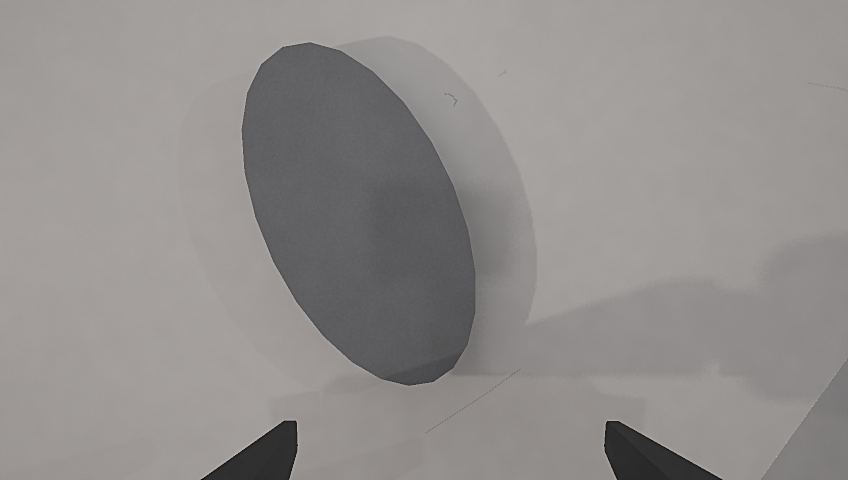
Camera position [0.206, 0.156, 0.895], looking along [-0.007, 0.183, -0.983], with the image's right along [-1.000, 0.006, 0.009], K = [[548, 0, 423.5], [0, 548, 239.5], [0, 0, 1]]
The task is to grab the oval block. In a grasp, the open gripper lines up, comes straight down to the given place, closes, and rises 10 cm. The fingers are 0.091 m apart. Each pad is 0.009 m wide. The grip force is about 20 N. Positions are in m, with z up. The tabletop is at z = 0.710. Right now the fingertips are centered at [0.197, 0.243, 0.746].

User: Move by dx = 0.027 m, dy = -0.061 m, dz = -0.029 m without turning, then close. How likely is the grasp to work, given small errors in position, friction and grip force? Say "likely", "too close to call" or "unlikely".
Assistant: likely
